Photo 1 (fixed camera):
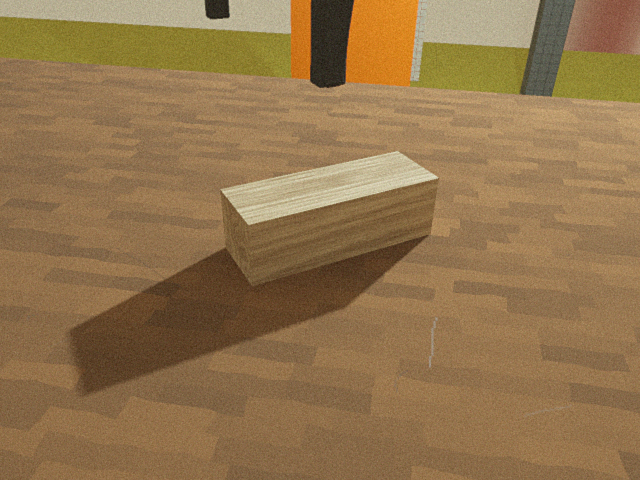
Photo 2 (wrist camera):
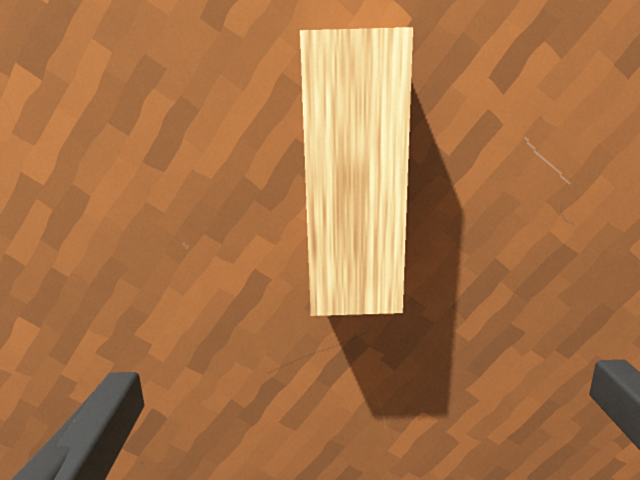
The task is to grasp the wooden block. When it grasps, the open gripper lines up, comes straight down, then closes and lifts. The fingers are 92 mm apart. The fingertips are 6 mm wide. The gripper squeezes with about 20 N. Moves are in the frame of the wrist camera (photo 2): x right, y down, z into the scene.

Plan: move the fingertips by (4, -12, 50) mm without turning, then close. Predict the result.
The fingers miss it, and close on air.

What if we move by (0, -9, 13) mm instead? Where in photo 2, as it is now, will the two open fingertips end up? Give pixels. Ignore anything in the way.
(164, 330) and (557, 320)

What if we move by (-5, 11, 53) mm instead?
(192, 368) and (474, 360)

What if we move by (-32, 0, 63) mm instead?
(122, 327) and (387, 321)

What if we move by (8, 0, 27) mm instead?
(213, 354) and (557, 345)

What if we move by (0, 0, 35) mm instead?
(192, 347) and (515, 339)

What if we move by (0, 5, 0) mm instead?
(142, 414) and (590, 402)
